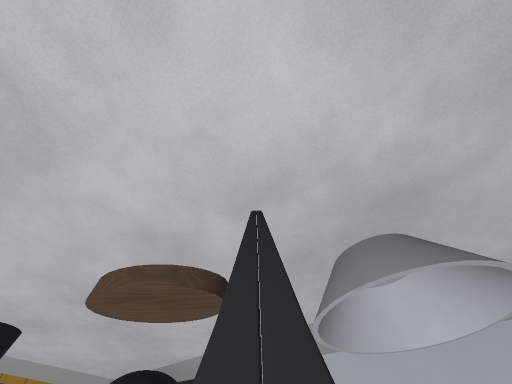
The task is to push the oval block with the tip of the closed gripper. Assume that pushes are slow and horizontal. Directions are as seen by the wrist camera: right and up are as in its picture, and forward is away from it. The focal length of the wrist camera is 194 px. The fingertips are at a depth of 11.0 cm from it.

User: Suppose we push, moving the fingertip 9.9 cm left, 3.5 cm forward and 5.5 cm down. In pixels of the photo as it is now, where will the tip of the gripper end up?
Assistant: (124, 281)

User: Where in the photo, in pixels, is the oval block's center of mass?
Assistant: (161, 295)

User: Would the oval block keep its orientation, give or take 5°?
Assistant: No

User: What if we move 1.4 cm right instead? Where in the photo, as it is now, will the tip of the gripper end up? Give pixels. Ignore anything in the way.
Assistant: (280, 213)
